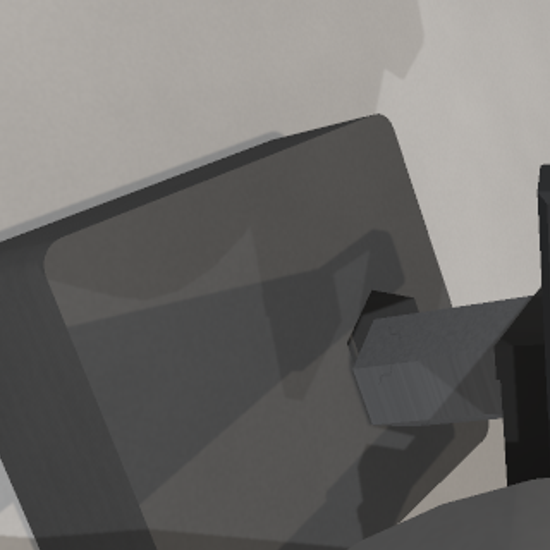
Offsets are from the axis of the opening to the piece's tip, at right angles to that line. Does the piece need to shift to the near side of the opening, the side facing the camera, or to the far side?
far

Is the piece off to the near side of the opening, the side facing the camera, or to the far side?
near

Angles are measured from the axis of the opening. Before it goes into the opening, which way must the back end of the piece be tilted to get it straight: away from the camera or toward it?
The back end must be tilted 2° toward the camera.

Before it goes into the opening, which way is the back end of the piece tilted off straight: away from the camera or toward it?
The back end is tilted 2° away from the camera.

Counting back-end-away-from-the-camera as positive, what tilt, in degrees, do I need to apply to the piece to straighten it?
-2 degrees

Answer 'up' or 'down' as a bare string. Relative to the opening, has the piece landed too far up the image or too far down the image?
down

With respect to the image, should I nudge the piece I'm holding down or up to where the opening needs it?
up

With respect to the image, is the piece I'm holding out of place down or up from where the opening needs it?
down
